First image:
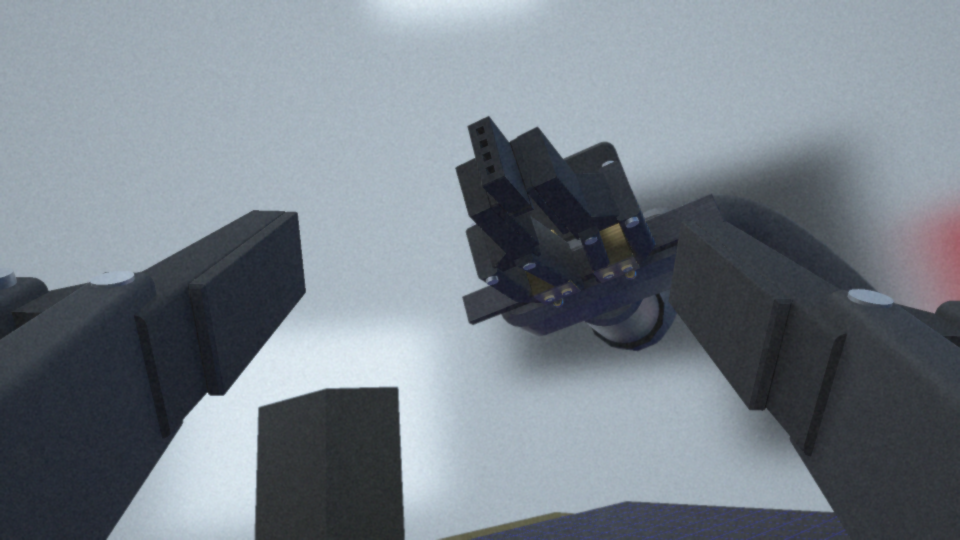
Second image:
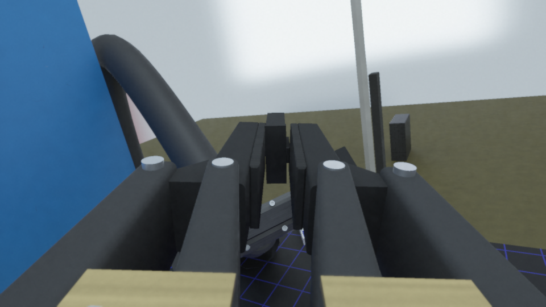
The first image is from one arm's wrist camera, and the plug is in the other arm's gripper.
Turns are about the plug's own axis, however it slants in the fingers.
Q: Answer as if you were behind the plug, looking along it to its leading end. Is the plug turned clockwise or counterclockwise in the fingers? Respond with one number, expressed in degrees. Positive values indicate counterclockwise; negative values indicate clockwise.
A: 3
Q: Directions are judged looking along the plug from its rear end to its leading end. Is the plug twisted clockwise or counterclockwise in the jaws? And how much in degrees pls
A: Counterclockwise, 3°
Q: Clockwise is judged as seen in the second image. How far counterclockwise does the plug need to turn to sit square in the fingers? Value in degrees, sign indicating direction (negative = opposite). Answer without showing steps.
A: -3
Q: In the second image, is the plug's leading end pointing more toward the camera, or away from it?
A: Away
